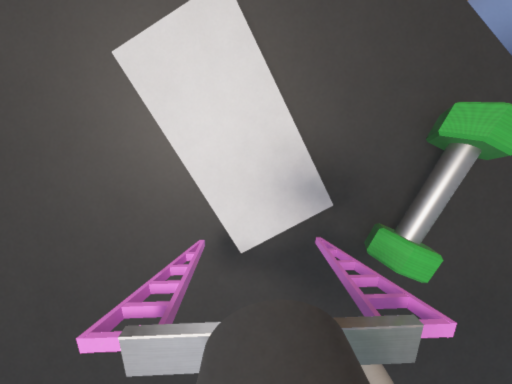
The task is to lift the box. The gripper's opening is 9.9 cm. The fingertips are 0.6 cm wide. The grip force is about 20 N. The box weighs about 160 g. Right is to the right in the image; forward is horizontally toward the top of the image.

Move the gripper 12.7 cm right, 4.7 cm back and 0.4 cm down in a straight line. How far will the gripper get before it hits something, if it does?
About 7.7 cm
